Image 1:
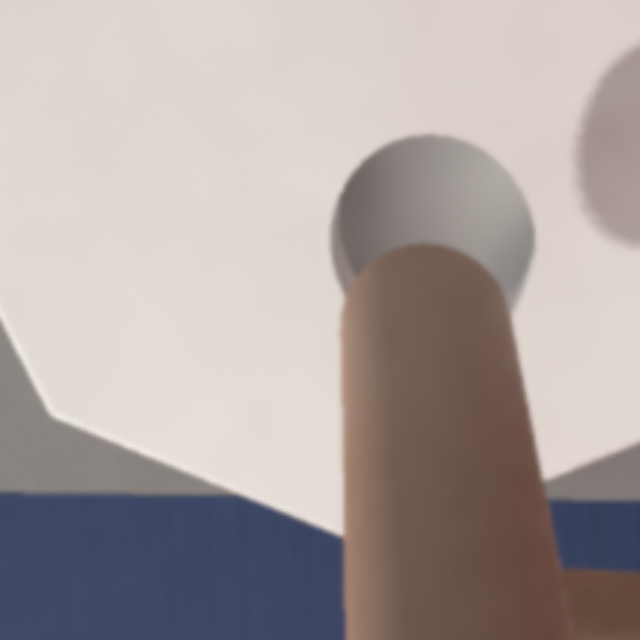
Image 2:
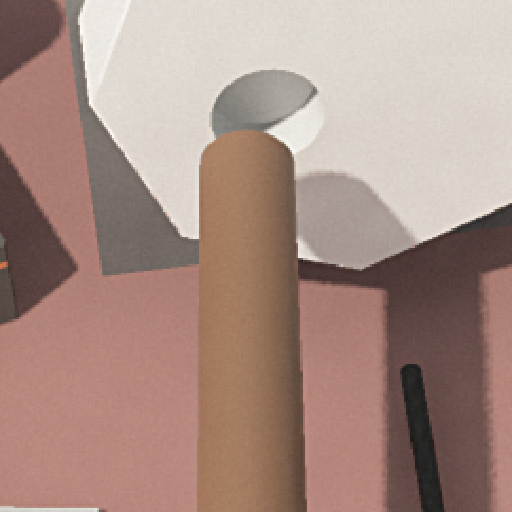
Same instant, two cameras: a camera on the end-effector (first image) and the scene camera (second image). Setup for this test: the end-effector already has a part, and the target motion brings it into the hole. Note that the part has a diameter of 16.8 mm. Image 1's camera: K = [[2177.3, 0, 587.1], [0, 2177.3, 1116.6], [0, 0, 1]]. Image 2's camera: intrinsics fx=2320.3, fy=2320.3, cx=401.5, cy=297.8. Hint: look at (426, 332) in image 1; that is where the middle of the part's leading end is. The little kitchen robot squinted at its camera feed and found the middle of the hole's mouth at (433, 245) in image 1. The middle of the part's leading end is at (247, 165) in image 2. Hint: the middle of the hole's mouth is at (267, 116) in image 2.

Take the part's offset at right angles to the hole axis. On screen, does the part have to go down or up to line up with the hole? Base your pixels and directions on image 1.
Up
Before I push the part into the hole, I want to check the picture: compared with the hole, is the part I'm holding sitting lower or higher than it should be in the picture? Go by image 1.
lower
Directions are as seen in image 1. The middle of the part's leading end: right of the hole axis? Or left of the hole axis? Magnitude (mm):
0.3 mm left
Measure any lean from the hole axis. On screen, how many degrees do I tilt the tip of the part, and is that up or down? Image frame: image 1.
6.8°, down
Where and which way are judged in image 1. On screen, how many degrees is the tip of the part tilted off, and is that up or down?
6.8°, up
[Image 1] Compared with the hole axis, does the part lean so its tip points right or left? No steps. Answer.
left
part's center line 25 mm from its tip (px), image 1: (437, 432)
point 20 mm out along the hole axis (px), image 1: (424, 288)
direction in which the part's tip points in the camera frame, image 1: [-0.10, -0.63, 0.77]
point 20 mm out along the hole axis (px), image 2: (282, 185)
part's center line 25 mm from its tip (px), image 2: (248, 268)
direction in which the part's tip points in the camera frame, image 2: [-0.05, -0.73, 0.68]
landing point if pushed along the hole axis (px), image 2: (238, 118)
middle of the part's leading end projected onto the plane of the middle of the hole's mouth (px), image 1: (432, 301)
